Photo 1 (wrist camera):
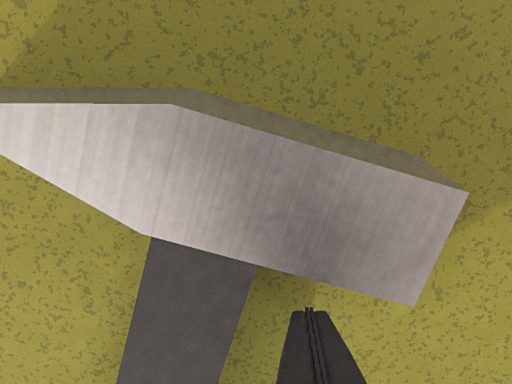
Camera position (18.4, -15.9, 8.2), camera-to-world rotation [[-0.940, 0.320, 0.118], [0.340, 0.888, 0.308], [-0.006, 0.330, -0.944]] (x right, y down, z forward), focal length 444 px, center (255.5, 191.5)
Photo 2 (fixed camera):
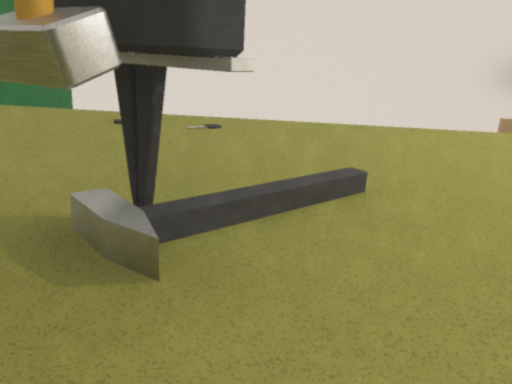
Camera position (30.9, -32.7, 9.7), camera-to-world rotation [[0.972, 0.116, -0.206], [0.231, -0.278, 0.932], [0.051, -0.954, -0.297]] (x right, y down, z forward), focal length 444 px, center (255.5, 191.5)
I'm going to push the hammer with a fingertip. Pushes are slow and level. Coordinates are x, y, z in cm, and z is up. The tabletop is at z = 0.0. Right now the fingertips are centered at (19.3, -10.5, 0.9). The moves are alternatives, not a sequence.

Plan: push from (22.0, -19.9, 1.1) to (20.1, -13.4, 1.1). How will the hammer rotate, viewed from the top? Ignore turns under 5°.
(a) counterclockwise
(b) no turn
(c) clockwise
b

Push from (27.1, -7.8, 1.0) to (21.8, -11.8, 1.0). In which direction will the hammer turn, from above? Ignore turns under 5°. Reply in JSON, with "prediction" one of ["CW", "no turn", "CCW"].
{"prediction": "CCW"}

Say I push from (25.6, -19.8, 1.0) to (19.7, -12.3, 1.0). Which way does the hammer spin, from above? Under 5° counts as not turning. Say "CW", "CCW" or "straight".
straight

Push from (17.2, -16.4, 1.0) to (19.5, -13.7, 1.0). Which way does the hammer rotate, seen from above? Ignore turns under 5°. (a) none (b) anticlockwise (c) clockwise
a

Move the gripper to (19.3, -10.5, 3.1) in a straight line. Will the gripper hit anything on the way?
No.

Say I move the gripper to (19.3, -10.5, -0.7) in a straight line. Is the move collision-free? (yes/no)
no
